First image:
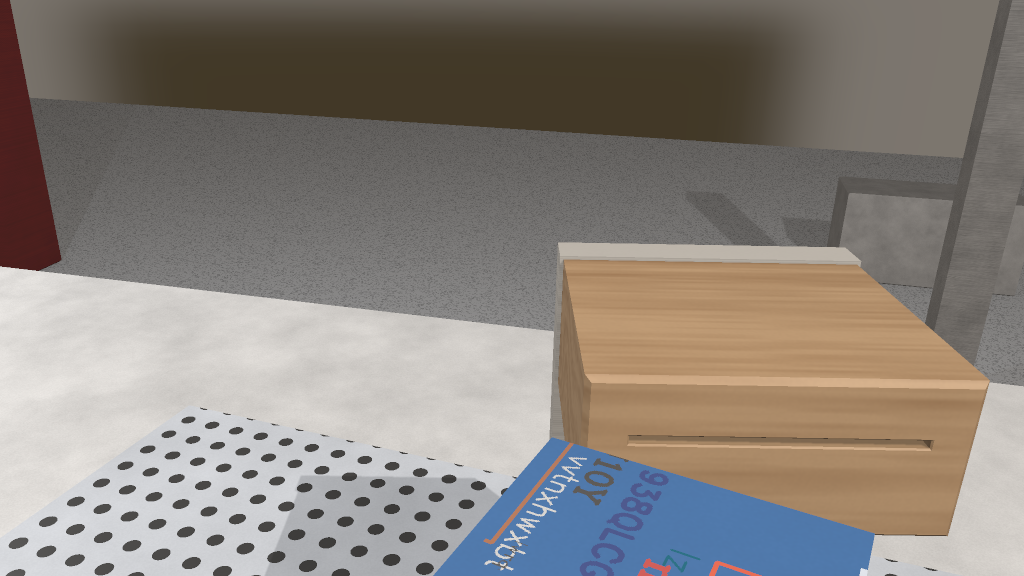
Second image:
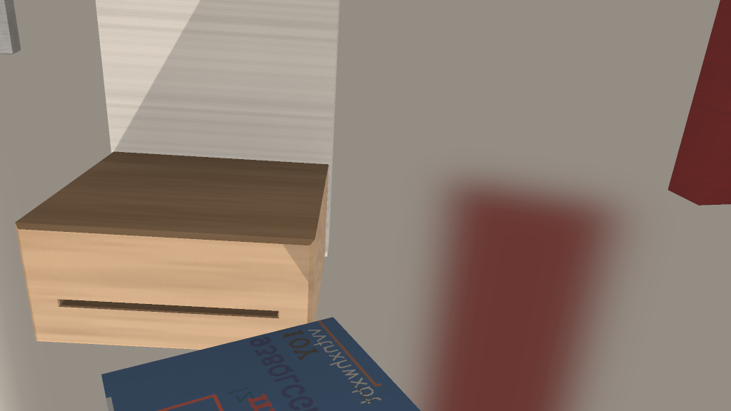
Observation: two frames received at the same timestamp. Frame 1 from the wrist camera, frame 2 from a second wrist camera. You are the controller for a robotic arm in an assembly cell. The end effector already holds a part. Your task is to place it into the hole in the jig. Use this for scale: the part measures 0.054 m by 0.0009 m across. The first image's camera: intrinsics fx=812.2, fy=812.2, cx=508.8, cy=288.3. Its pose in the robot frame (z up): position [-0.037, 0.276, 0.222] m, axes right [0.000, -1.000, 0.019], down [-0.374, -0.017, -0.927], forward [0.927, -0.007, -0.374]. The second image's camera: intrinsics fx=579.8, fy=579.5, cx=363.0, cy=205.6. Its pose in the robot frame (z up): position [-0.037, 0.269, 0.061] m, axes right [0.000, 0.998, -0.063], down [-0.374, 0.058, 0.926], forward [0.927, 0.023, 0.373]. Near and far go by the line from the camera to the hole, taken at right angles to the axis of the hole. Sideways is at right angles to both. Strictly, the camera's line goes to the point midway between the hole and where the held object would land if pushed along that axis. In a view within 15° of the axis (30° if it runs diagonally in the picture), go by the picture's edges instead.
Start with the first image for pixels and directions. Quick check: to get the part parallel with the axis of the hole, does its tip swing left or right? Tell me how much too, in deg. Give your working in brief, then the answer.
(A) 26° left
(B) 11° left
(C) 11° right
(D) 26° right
Tip at [699, 482]
20 mm back along its center line: [659, 558]
If it were straight, that would be at [729, 566]
The difference has a component of 61.7 px left
At about 6.92 px/mm, that's 61.7 / 6.92 = 8.9 mm
Its rear end leans asin(8.9 / 20) = 26° that way, so its tip points right
=> A

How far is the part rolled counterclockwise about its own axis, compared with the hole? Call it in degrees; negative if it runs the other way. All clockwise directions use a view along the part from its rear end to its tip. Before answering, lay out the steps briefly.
Across its tip, its midline runs from [559, 440] to [864, 532]
Matched to the hole, that would run from [559, 438] to [864, 534]
So it's rolled about 1° counterclockwise
=> +1

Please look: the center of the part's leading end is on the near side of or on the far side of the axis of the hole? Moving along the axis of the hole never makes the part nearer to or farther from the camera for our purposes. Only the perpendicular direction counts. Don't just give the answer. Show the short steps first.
The first image: tip at [699, 482], hole at [780, 443]
The second image: tip at [227, 344], hole at [169, 308]
Let g be the gap along the axis, d the offset away from the first image's camera, and s the offset to the right in the first image
s ≈ -15.4 mm
In the first image it looks 0.1 mm out along the axis: 0.6 g + 0.8 d + 0.07 s = 0.1
In the second image it looks 1.3 mm out along the axis: 0.59 g - 0.45 d + 0.67 s = 1.3
Solving: g = 13.2 mm, d = -8.5 mm
=> Near side
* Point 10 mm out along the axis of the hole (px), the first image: [798, 475]
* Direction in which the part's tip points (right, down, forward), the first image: [0.48, -0.36, 0.80]
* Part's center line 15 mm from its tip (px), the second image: [248, 380]
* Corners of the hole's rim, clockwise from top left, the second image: [61, 300], [275, 311], [275, 317], [62, 305]
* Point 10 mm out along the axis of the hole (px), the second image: [155, 331]
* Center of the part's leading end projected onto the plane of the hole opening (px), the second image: [239, 313]
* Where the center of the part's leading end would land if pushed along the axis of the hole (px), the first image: [683, 439]

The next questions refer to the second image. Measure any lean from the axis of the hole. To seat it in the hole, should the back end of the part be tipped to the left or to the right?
left

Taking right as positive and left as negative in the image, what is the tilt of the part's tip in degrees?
-25°
